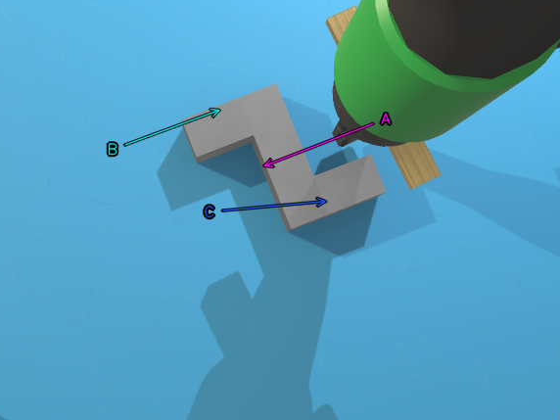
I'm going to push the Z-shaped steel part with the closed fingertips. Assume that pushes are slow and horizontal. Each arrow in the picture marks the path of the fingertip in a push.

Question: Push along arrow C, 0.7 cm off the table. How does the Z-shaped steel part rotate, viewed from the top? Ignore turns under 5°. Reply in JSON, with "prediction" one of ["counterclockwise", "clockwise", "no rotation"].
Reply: {"prediction": "counterclockwise"}
